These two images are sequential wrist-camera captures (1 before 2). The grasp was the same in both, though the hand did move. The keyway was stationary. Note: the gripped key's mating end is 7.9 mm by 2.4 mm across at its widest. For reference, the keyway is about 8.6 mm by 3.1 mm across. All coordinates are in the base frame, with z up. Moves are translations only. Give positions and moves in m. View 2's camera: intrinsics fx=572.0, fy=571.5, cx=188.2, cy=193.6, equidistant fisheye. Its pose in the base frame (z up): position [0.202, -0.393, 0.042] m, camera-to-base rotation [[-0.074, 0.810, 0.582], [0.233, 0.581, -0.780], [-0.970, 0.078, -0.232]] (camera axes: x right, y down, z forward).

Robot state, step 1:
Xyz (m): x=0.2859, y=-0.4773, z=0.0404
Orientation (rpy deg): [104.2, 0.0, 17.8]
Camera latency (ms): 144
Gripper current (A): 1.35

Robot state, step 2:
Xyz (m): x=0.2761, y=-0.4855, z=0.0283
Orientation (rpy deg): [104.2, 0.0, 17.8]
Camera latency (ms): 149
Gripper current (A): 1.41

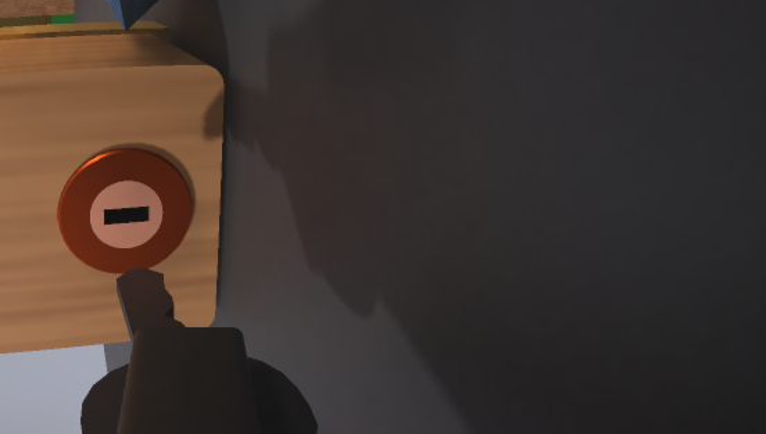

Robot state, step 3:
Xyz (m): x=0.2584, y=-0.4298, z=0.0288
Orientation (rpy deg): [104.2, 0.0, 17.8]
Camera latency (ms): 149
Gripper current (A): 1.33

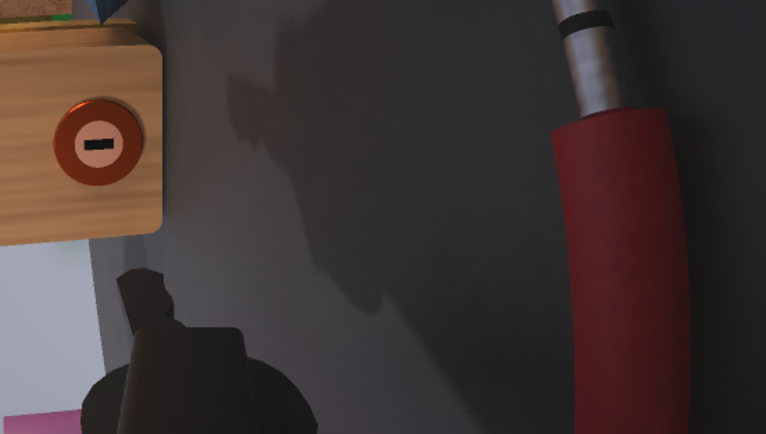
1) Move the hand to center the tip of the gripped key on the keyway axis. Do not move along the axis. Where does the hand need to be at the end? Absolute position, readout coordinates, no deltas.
x=0.2584, y=-0.4298, z=0.0277
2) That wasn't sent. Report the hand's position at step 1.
x=0.2859, y=-0.4773, z=0.0404
